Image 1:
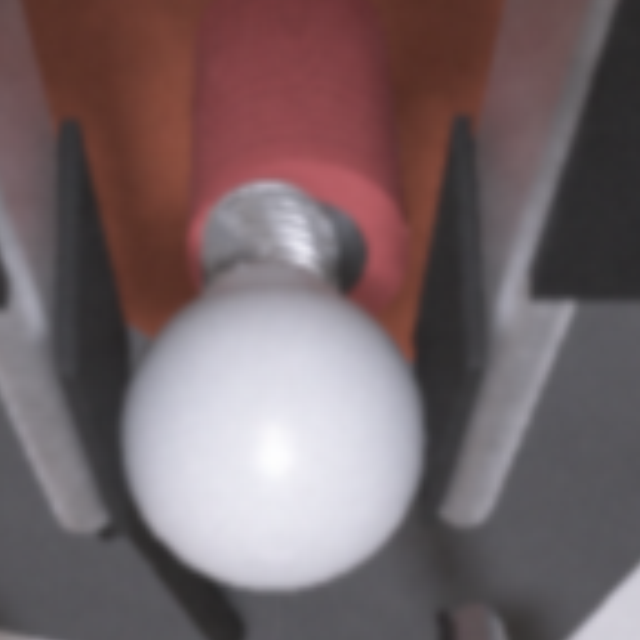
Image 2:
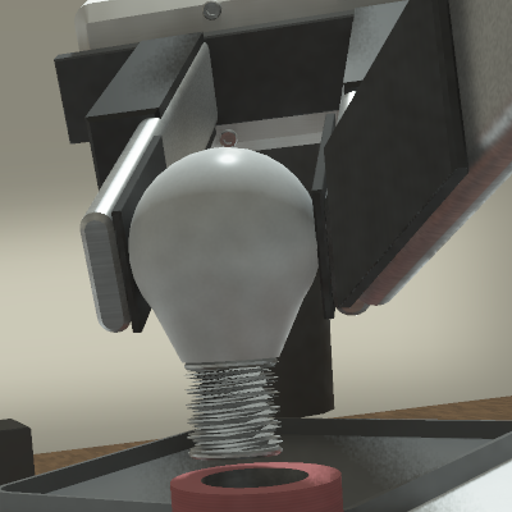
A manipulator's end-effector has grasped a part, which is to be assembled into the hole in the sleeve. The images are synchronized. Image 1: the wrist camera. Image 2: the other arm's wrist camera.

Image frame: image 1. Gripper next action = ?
Tilt the part's tail end 4° further from the camera, pivoting on its leading end. Move the part 0.0038 m to the right and 0.0058 m further from the camera. Then guide it straight in.
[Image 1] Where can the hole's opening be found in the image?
[298, 257]
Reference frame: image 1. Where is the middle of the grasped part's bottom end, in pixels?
[268, 236]
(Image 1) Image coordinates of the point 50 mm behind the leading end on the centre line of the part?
[275, 519]
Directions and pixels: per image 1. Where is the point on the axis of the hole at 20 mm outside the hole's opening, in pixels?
[303, 363]
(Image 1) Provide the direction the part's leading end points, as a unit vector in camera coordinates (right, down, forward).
[-0.04, -0.77, 0.63]
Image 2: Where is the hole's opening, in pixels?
[254, 477]
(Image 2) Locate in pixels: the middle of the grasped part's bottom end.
[235, 455]
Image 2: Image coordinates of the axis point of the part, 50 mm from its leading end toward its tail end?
[219, 171]
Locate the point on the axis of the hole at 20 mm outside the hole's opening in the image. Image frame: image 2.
[246, 362]
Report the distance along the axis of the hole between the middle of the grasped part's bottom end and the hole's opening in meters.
0.0030 m
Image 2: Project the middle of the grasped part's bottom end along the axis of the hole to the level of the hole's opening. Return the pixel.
[236, 472]
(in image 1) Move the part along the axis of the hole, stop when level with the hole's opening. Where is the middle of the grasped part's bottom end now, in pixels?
[268, 221]
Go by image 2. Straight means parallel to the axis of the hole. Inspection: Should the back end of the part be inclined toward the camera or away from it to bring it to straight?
The back end should be inclined 4° toward the camera.
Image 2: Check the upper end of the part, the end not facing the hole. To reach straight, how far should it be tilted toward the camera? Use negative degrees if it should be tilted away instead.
4°
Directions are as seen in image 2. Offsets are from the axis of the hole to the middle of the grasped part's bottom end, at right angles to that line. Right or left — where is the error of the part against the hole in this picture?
Left
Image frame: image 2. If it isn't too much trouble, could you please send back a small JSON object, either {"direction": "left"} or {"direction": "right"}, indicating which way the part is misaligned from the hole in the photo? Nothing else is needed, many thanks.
{"direction": "left"}
